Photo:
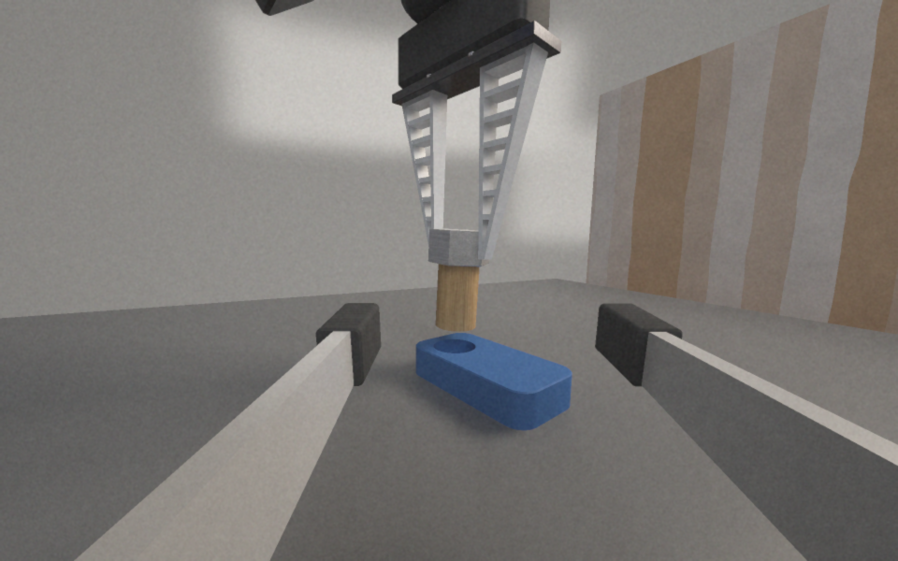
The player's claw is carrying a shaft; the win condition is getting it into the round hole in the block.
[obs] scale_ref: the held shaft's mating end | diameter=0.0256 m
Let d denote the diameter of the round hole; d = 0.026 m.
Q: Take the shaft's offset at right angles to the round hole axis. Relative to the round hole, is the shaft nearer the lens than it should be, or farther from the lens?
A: Farther

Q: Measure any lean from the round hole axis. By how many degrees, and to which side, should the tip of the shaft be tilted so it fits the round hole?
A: 2.2° to the right

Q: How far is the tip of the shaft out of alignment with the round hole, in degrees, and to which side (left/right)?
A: 2.2 degrees, left

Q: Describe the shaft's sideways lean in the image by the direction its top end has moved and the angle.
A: Right, 2.2°
